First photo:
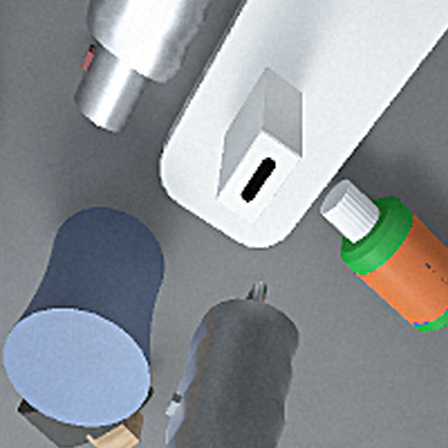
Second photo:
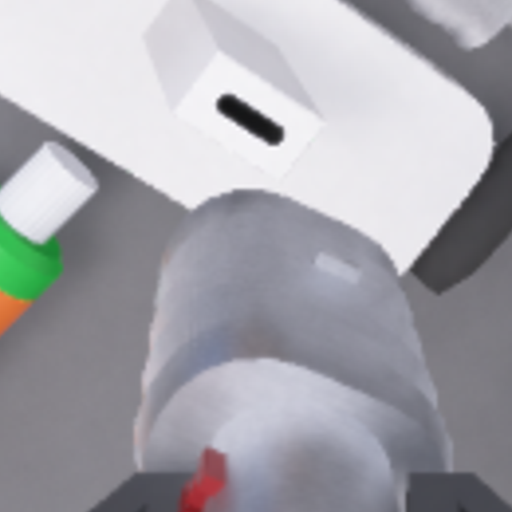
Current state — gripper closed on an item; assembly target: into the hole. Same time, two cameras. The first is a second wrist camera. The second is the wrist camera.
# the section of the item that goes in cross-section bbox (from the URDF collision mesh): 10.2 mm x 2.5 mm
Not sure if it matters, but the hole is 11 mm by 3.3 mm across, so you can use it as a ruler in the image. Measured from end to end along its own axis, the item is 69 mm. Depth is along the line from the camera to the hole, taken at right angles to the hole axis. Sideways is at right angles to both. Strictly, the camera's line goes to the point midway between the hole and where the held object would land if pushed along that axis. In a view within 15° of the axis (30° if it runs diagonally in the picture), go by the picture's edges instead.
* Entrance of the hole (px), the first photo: [257, 180]
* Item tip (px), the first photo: [252, 299]
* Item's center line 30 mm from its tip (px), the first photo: [224, 426]
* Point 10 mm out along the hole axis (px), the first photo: [256, 203]
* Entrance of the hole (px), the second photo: [251, 119]
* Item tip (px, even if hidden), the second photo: [279, 250]
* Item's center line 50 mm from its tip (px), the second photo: [296, 465]
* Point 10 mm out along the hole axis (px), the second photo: [265, 148]
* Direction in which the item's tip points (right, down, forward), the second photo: [-0.08, -0.29, 0.95]
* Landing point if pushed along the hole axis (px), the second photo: [220, 123]
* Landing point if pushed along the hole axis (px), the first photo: [259, 198]

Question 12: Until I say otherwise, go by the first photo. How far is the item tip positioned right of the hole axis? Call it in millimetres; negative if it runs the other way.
0.6

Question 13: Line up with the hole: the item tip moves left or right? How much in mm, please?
Left, 0.6 mm

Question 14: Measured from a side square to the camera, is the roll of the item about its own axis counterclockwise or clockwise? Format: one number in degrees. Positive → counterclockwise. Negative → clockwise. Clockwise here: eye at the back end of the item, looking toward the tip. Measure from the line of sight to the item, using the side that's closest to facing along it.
-14

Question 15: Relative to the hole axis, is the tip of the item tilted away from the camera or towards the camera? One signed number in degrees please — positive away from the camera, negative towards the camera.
-11

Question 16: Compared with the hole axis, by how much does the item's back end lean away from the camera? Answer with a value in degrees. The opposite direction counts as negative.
11

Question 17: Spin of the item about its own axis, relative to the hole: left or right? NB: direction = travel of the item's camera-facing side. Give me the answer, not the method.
Left

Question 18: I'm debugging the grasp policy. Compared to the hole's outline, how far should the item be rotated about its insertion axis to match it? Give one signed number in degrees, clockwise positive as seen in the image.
11°

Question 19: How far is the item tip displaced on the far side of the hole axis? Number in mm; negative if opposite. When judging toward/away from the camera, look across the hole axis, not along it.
4.0

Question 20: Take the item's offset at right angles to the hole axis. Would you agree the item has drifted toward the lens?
No

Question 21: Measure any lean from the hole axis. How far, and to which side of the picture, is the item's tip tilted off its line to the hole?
6° to the right

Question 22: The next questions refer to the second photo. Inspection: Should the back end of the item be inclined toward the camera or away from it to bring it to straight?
The back end should be inclined 11° away from the camera.

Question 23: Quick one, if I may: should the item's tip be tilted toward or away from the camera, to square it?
Toward
